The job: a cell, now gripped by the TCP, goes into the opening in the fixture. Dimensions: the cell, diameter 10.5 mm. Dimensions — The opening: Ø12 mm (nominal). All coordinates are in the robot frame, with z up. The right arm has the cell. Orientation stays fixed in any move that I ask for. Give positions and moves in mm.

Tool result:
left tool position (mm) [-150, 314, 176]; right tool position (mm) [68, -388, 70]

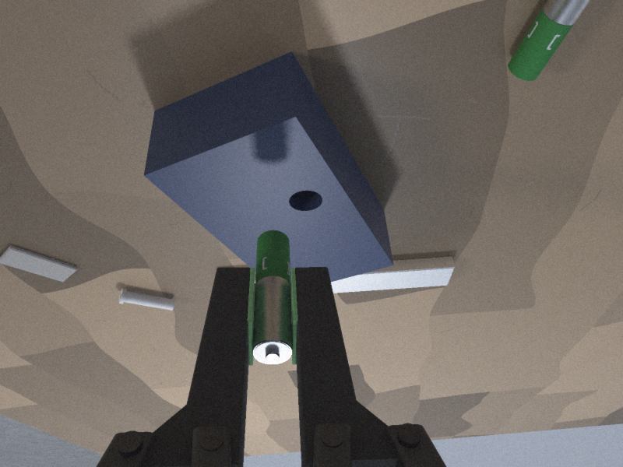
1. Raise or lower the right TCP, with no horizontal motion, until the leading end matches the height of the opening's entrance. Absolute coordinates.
[68, -388, 50]
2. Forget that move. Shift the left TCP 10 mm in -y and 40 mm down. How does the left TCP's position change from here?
[0, -10, -40]
